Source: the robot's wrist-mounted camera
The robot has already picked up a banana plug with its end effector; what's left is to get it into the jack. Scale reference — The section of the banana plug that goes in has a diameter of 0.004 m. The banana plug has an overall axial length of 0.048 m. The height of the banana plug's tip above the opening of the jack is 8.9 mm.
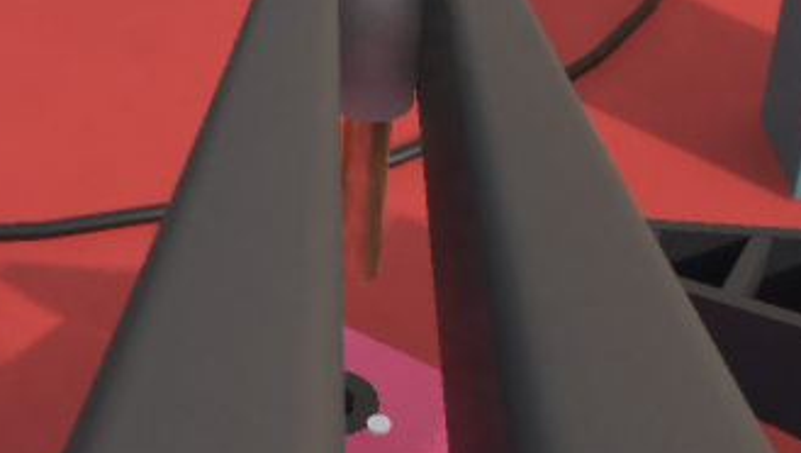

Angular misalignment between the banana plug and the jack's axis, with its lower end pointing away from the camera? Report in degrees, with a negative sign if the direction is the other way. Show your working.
If it were straight, the banana plug would be seen about 52° from end-on
It's seen about 52° from end-on
Its top leans 52 - 52 = 0°
=> 0

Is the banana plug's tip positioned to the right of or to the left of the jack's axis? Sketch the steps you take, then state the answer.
Lower end at [354, 274], jack at [329, 402]
Gap along the axis ≈ 8.9 mm
Pushed straight in, it lands at [351, 353]
Its miss has a component of 19.9 px to the right
Scale that way ≈ 11.48 px/mm
Offset = 19.9 / 11.48 = 1.7 mm
=> Right

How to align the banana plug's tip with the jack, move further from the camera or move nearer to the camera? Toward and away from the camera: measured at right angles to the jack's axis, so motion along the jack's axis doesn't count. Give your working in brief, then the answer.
Lower end at [354, 274], jack at [329, 402]
Gap along the axis ≈ 8.9 mm
Pushed straight in, it lands at [351, 353]
Its miss has a component of 49.7 px further from the camera
Scale that way ≈ 7.82 px/mm
Offset = 49.7 / 7.82 = 6.4 mm
=> Nearer

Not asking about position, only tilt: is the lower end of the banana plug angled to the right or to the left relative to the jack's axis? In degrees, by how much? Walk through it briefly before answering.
Lower end at [354, 274]
20 mm back along its center line: [371, 76]
If it were straight, that would be at [362, 76]
The difference has a component of 8.4 px to the right
At about 12.53 px/mm, that's 8.4 / 12.53 = 0.7 mm
Its top leans asin(0.7 / 20) = 2° that way, so its lower end points to the left
=> 2° left

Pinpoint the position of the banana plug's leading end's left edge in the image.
[338, 273]

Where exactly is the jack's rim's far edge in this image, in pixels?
[330, 384]

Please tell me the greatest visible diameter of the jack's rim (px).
52

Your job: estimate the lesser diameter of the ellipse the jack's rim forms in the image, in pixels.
36

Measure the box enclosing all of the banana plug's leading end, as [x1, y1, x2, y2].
[338, 264, 370, 284]

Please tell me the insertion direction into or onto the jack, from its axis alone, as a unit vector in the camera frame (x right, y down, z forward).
[-0.05, 0.86, 0.52]

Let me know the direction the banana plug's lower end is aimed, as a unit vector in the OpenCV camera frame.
[-0.08, 0.86, 0.51]

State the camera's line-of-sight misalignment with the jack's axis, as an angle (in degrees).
47

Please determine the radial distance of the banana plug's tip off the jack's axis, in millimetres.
6.6
